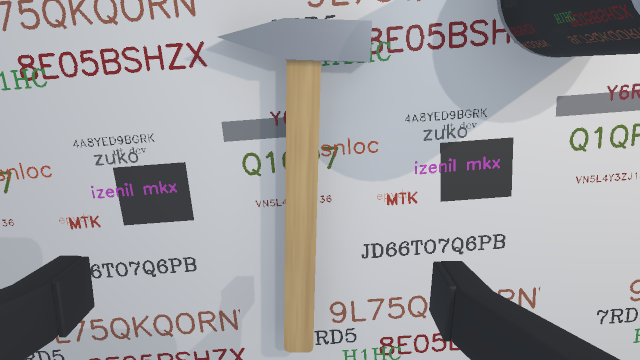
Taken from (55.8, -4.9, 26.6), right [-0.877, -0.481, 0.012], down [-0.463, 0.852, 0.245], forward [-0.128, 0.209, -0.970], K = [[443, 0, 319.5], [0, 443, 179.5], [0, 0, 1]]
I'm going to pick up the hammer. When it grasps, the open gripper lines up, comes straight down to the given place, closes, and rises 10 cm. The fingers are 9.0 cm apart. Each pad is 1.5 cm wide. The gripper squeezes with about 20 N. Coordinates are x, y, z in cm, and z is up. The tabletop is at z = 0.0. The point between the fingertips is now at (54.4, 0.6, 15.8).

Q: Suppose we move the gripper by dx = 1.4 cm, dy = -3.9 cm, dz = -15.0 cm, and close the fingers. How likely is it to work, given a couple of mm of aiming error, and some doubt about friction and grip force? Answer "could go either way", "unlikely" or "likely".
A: likely

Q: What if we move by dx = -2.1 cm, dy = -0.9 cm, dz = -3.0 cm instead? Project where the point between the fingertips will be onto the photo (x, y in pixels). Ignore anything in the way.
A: (342, 247)
